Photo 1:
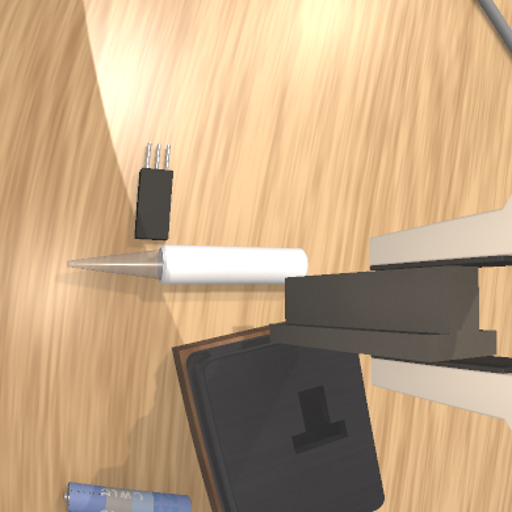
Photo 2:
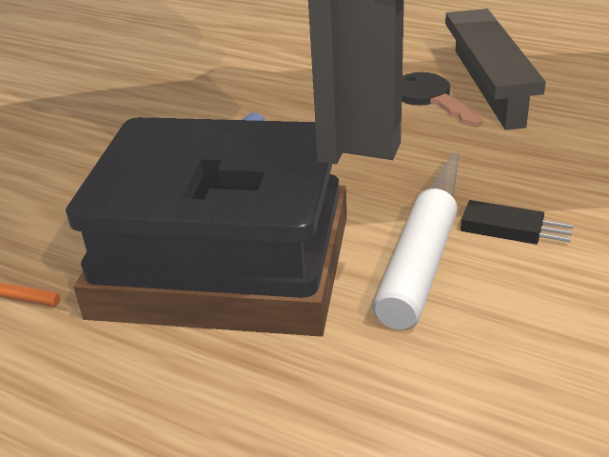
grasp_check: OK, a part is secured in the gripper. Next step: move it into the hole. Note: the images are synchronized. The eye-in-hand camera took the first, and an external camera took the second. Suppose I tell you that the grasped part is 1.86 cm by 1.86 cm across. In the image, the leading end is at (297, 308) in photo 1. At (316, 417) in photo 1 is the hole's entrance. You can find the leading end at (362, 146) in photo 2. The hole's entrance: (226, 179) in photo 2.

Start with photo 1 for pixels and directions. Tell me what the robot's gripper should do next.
Swing the part's rear end 2 degrees toward the bottom of the picture and 3 degrees toward the viewer, pivoting on its leading end. Twist it 10 degrees anticlockwise, as seen from its rear end. Move the part 30.9 mm toward the bottom of the picture and 20.7 mm away from the viewer. Then guide it straight in.
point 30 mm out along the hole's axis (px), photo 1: (361, 436)
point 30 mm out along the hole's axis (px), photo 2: (212, 79)
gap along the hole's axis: 9.7 mm
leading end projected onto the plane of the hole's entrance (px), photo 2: (362, 177)
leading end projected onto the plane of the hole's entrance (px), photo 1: (285, 307)
